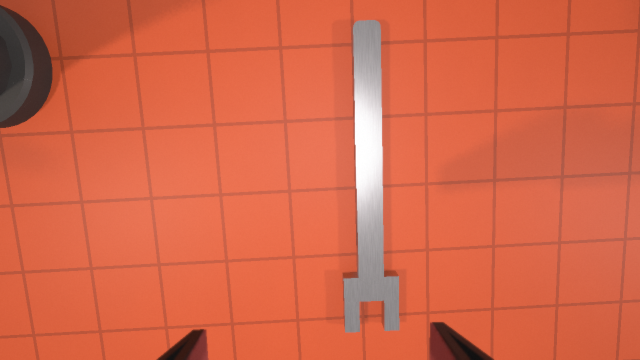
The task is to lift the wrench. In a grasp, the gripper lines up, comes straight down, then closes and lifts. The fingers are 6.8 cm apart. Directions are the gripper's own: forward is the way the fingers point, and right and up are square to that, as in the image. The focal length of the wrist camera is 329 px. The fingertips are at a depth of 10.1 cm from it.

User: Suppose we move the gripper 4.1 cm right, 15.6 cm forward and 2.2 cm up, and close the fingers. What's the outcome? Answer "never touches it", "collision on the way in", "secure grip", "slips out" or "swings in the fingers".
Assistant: secure grip

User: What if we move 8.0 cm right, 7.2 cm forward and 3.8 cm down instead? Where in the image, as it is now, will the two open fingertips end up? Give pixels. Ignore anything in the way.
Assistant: (403, 327) and (527, 323)
